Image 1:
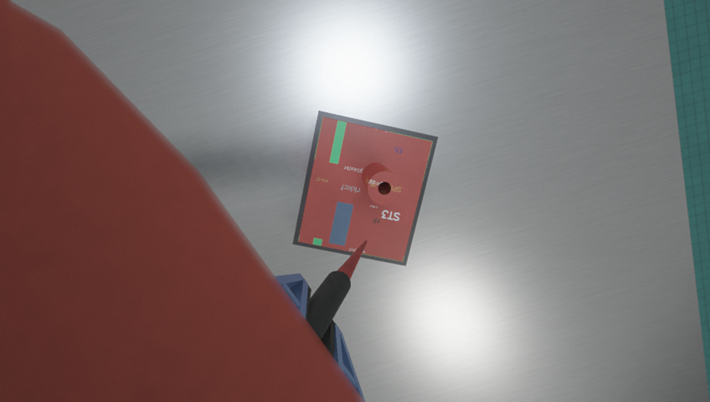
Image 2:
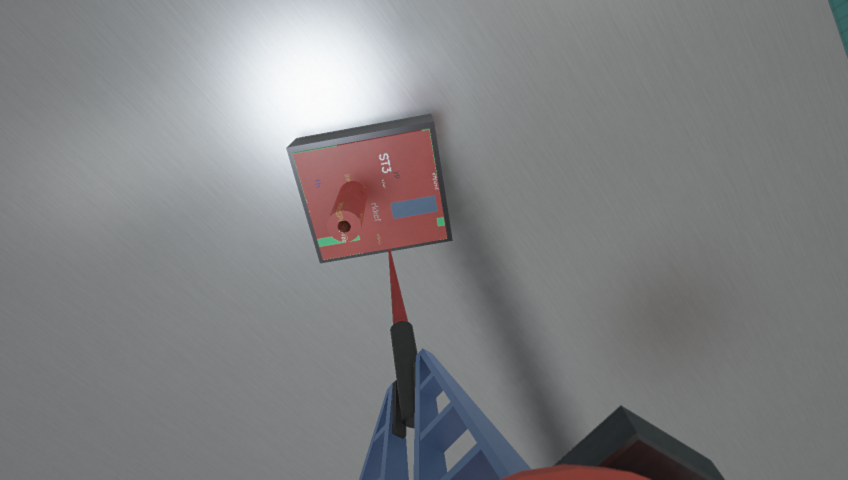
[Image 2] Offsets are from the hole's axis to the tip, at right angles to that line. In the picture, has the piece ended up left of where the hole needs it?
No
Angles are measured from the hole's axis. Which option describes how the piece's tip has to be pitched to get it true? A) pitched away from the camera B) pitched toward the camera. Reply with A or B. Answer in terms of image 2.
A
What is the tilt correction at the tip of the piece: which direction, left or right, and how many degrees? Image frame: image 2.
Right, 9°
